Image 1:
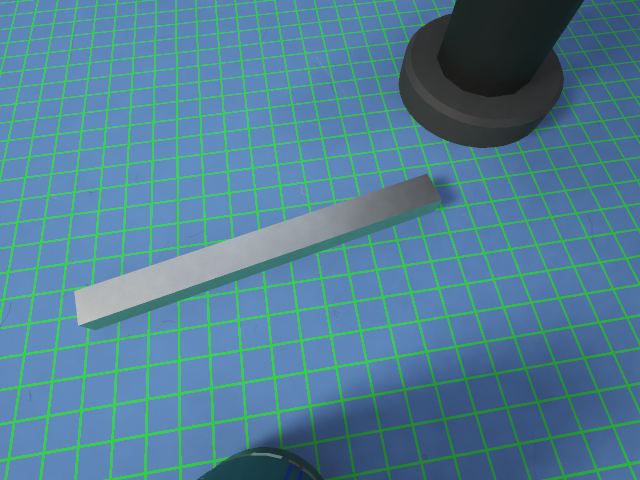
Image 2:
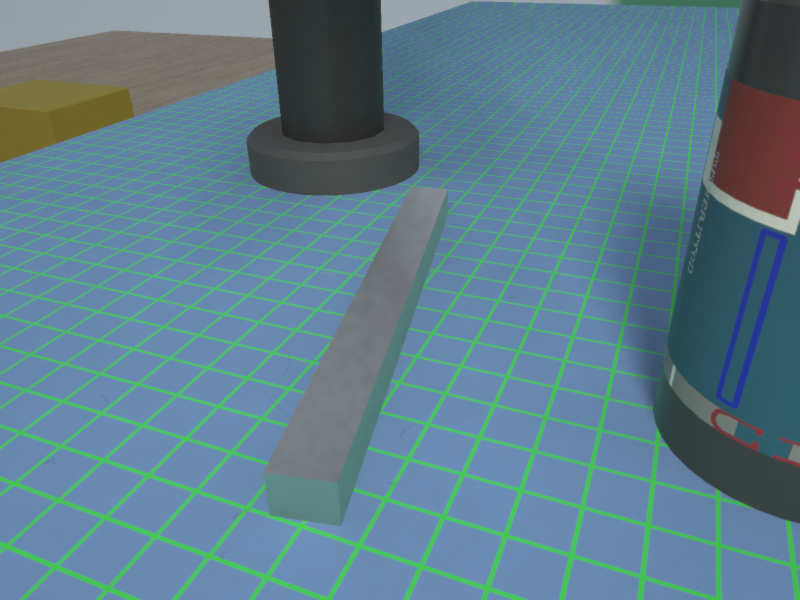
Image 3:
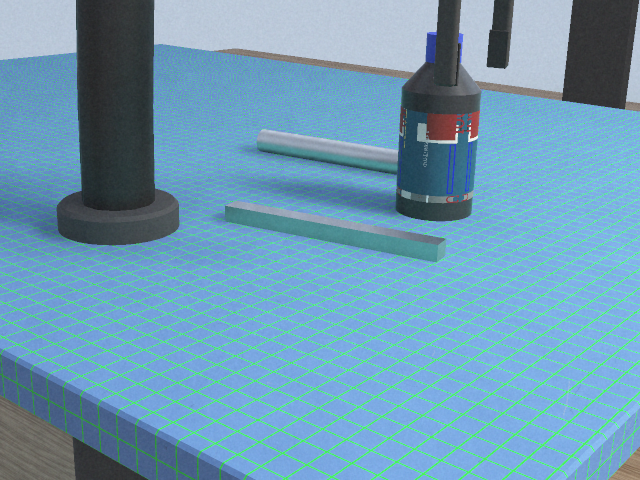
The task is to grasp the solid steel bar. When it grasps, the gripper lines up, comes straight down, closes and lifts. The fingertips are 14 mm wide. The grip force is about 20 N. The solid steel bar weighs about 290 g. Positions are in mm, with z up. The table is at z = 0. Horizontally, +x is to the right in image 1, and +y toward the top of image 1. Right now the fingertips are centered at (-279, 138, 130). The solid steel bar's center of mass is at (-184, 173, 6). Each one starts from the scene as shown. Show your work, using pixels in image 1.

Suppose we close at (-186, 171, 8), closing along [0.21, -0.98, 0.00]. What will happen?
Open fingertips: (252, 173) and (281, 343)
Their height above the table: 8 mm
Way in: clear.
The fingers overlap it by 5 mm from their tips.
Width at the pads: 17 mm
Once gripped, the pads press on it about 5° from head-on.
Weight: about 290 g
Center of mass: (269, 248), 2 mm horizontally from the middle of where it's gripped
The pads can hold that.
Answer: It's held firmly, and lifts cleanly.

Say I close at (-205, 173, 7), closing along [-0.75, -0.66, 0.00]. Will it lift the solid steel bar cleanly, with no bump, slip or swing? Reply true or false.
Open fingertips: (144, 308) and (296, 195)
Their height above the table: 7 mm
Way in: a finger hits the solid steel bar at (137, 305).
Answer: false

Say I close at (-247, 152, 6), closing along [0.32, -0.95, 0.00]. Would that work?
Open fingertips: (120, 210) and (146, 388)
Their height above the table: 6 mm
Way in: clear.
The fingers overlap it by 7 mm from their tips.
Width at the pads: 15 mm
Once gripped, the pads press on it head-on.
Weight: about 290 g
Center of mass: (269, 248), 66 mm horizontally from the middle of where it's gripped
The pads can hold that.
Answer: Yes

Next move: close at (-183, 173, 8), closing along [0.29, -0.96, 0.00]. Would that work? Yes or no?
Open fingertips: (251, 172) and (296, 337)
Their height above the table: 8 mm
Way in: clear.
The fingers overlap it by 5 mm from their tips.
Width at the pads: 16 mm
Once gripped, the pads press on it head-on.
Weight: about 290 g
Center of mass: (269, 248), 2 mm horizontally from the middle of where it's gripped
The pads can hold that.
Answer: Yes

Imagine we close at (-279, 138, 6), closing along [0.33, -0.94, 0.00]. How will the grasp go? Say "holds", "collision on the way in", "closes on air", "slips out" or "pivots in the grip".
Open fingertips: (50, 235) and (63, 424)
Their height above the table: 6 mm
Way in: clear.
Between the pads: nothing. They close 6 mm to the side of it.
Answer: closes on air
